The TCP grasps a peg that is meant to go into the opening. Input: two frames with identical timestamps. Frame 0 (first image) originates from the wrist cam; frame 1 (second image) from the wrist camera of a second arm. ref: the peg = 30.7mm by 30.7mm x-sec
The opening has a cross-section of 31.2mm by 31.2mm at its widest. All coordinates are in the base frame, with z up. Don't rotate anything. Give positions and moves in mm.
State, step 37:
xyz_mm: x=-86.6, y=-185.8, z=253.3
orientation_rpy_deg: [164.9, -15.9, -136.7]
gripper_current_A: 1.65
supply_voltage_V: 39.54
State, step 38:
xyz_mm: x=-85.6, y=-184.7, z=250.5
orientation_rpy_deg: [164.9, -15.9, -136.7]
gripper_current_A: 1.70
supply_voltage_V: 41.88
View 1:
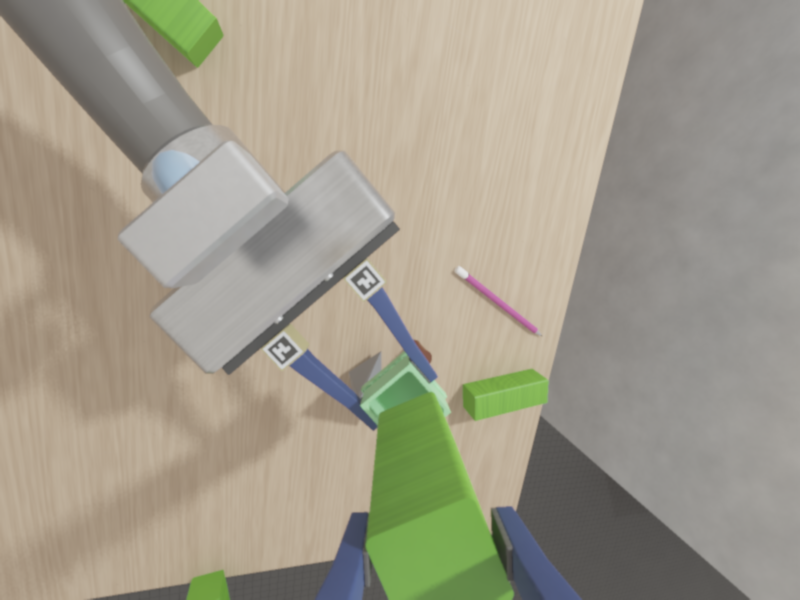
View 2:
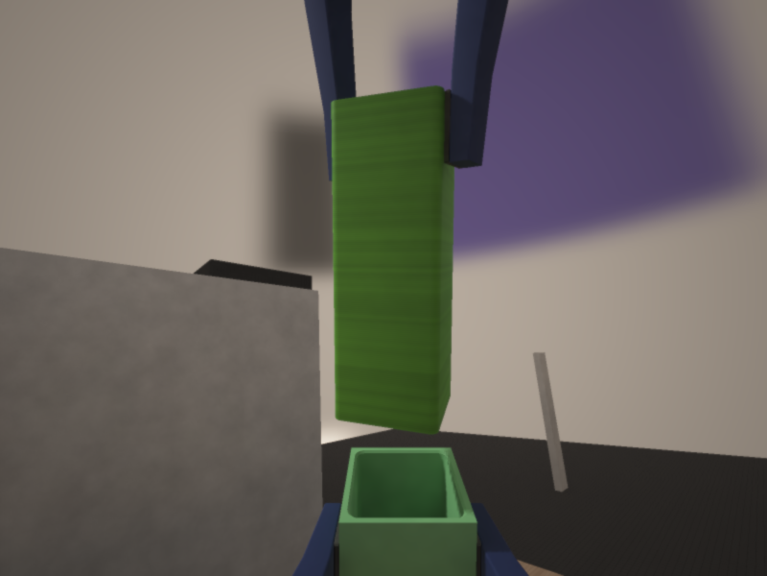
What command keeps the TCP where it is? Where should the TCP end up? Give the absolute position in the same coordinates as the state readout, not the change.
x=-85.6, y=-184.7, z=250.5
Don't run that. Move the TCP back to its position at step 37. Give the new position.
x=-86.6, y=-185.8, z=253.3
